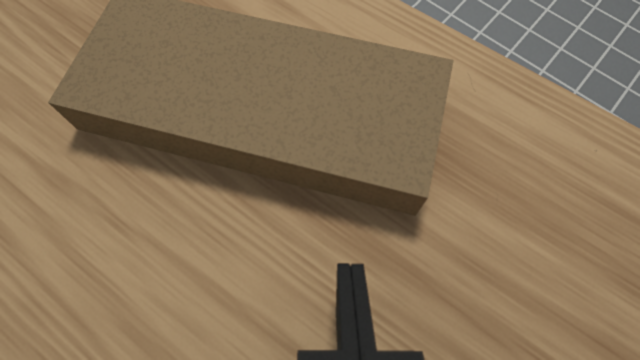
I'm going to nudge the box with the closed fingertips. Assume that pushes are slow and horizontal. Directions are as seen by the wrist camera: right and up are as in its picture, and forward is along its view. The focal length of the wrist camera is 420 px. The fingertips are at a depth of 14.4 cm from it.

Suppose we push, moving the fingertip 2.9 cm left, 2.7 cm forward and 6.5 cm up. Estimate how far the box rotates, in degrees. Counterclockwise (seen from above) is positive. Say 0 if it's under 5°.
13

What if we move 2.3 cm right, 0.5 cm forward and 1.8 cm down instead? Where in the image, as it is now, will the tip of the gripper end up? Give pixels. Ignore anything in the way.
[412, 333]
